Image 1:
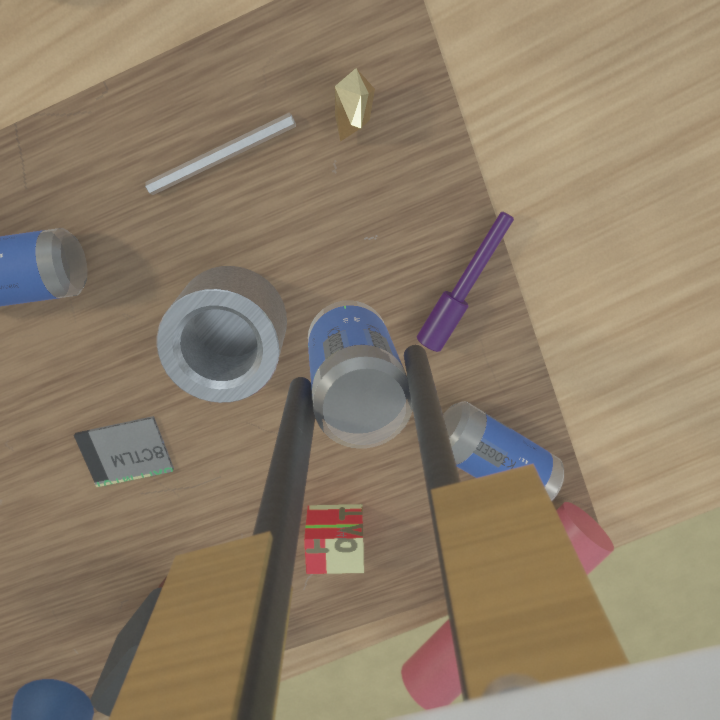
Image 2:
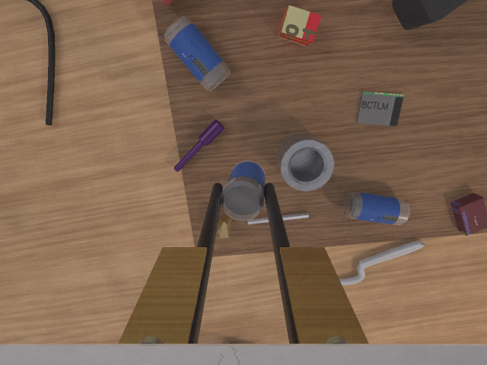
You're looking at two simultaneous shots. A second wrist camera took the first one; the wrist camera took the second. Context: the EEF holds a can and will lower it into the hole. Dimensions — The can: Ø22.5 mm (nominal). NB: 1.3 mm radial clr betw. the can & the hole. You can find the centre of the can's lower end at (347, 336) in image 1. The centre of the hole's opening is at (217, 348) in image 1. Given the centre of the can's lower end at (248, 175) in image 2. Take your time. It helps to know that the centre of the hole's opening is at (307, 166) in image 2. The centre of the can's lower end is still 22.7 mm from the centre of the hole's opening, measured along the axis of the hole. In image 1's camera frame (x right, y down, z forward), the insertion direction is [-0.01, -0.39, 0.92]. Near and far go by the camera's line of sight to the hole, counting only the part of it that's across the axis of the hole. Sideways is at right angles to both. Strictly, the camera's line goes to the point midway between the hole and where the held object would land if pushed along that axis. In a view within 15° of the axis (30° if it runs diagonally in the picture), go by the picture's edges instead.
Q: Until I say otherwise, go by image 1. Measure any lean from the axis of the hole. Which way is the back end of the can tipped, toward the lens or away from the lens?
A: Toward the lens
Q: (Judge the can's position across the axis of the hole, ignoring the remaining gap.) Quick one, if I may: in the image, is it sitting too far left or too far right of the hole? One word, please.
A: right
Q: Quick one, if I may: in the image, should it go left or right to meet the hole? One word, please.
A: left
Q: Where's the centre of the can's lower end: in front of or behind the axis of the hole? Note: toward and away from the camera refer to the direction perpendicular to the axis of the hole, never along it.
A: In front
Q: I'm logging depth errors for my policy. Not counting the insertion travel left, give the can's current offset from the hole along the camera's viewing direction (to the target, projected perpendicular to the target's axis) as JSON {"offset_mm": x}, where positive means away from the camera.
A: {"offset_mm": -24.1}
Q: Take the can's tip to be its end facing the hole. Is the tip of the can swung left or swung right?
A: It's swung left.
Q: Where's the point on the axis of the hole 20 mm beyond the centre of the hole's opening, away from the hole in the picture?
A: (205, 373)
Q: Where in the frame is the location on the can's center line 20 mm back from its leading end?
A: (353, 361)
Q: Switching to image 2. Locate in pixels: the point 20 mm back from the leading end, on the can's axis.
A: (246, 185)
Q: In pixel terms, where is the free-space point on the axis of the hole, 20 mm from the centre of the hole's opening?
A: (313, 174)
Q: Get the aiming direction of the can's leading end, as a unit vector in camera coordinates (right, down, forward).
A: [0.09, -0.31, 0.95]
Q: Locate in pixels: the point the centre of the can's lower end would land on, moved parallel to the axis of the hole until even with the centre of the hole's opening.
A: (248, 166)
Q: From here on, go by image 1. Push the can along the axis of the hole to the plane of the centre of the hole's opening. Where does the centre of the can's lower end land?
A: (347, 311)
